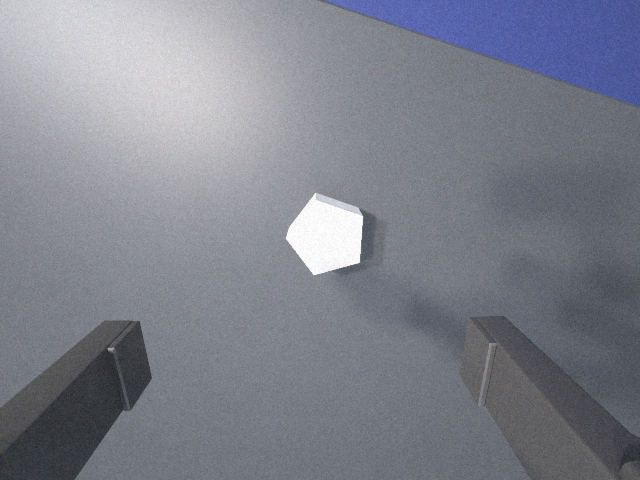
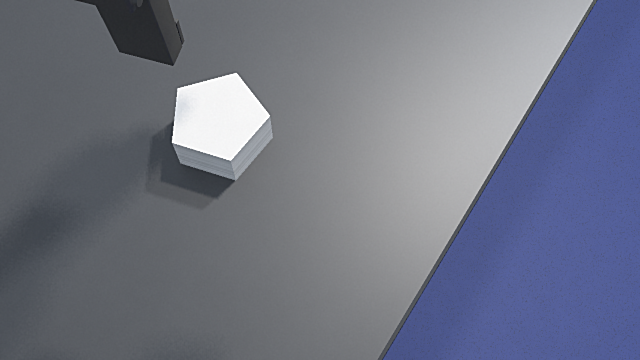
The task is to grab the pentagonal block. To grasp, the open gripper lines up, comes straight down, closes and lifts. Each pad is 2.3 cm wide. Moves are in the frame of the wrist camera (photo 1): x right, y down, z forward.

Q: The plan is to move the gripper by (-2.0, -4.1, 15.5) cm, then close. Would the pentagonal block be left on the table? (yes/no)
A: yes

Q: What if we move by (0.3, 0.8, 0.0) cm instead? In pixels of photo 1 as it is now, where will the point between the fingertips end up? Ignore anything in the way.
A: (315, 373)

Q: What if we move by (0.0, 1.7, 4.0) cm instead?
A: (309, 355)

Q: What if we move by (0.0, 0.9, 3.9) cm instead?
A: (309, 338)

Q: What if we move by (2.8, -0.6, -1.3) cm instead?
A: (400, 343)
